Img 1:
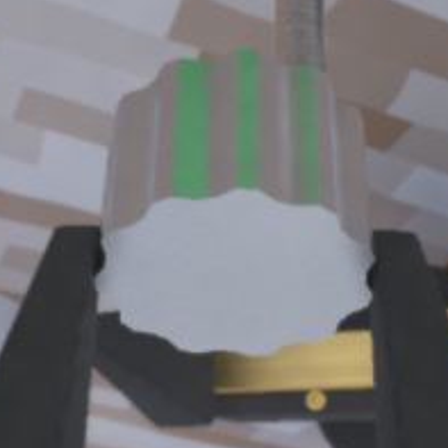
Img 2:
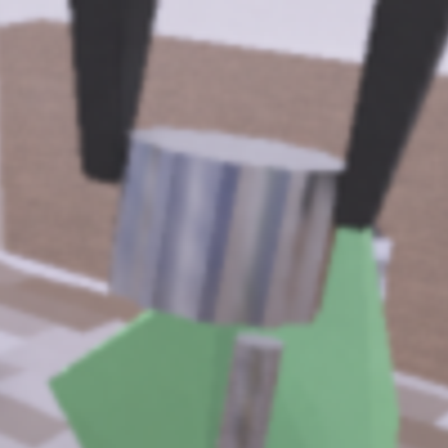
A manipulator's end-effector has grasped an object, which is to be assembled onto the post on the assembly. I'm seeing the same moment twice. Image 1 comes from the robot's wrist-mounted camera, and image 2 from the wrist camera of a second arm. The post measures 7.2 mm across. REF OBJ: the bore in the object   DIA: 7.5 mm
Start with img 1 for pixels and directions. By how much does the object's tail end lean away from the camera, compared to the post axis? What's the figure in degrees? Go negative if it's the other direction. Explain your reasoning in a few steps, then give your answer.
If it were straight, the object would be seen about 46° from end-on
It's seen about 47° from end-on
Its tail end leans 47 - 46 = 1° further from the camera, so its leading end points nearer to the camera
Answer: +1
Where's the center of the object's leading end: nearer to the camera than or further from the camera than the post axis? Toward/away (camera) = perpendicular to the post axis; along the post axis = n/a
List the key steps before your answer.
Img 1: leading end at [236, 144], post at [301, 121]
Img 2: leading end at [212, 296], post at [259, 340]
Let g be the gap along the axis, d the offset away from img 1's camera, and s the offset to the right in img 1
s ≈ -8.2 mm
In img 1 it looks 2.8 mm out along the axis: 0.71 g + 0.7 d + 0.03 s = 2.8
In img 2 it looks 5.3 mm out along the axis: 0.97 g - 0.24 d - 0.04 s = 5.3
Solving: g = 5.0 mm, d = -0.7 mm
Answer: Nearer
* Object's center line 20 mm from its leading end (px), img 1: [234, 273]
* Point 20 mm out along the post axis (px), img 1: [303, 243]
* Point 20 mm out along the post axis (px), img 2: [284, 201]
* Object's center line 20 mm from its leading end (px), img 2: [236, 156]
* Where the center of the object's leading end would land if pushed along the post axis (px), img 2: [207, 329]
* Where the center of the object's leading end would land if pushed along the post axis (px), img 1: [237, 116]
